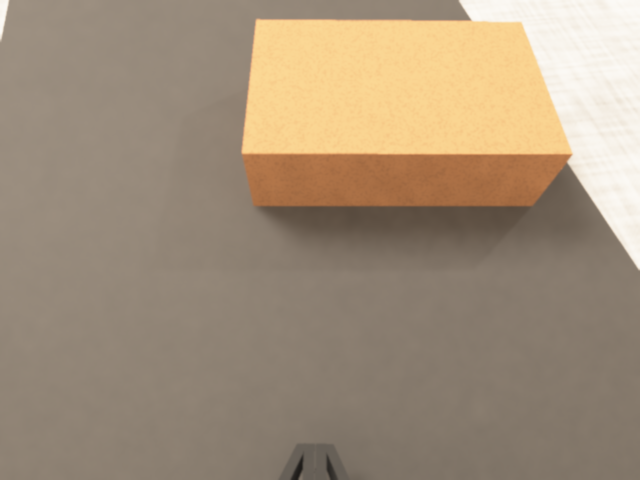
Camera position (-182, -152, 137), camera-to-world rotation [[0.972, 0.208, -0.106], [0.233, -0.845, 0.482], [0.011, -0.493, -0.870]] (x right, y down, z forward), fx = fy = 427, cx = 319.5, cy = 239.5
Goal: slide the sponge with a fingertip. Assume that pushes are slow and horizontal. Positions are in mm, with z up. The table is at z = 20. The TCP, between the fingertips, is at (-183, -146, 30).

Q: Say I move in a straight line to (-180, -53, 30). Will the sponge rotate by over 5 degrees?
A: No.

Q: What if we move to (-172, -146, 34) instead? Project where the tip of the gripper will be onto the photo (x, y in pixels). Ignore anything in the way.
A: (365, 464)

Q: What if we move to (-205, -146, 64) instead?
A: (182, 402)
